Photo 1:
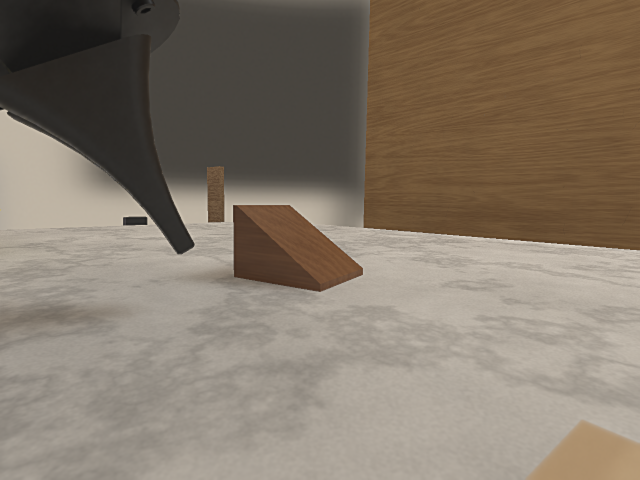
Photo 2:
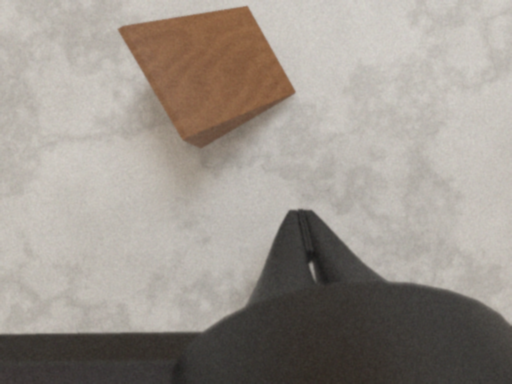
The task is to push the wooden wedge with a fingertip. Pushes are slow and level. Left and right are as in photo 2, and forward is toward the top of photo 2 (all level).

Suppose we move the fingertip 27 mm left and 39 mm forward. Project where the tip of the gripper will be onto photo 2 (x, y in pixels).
(222, 99)

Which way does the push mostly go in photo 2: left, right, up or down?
up

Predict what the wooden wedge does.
It slides along with almost no turn.

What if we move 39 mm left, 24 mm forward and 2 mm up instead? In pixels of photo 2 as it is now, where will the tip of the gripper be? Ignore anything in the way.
(184, 145)
